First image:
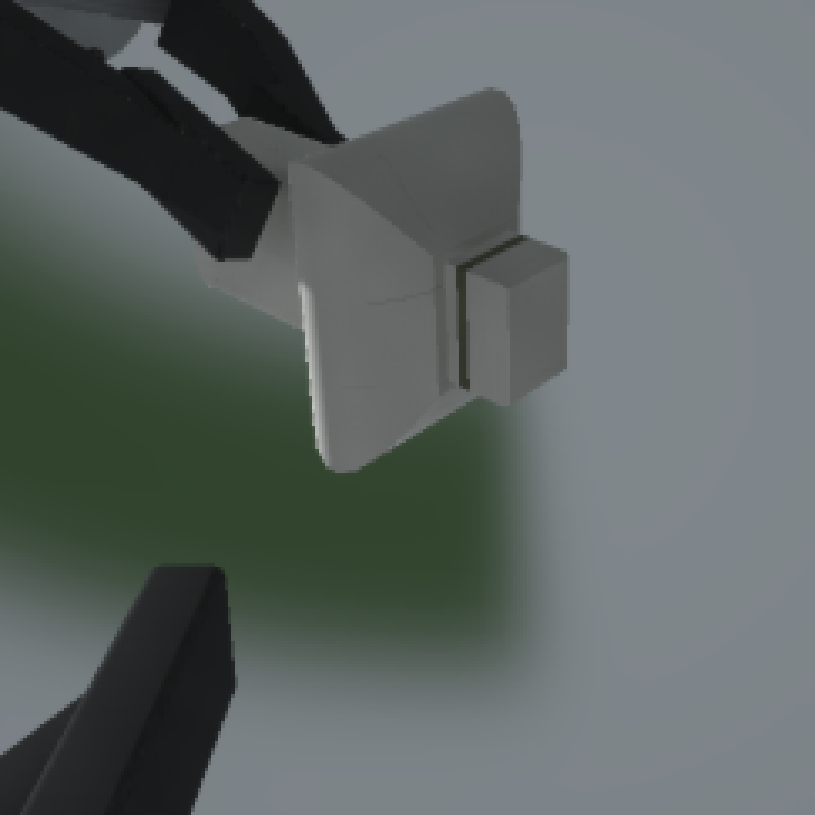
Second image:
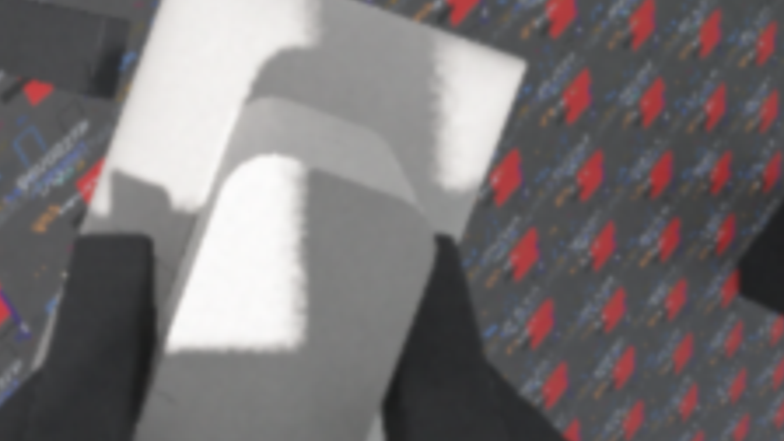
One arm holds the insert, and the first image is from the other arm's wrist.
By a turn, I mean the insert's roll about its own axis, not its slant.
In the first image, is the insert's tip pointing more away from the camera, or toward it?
Toward

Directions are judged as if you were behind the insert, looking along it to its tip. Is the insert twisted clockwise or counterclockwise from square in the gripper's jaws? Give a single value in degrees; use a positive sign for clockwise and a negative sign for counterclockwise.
20

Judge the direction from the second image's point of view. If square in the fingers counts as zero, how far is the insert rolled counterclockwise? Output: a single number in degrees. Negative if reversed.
-20

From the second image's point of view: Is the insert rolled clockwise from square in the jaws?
Yes
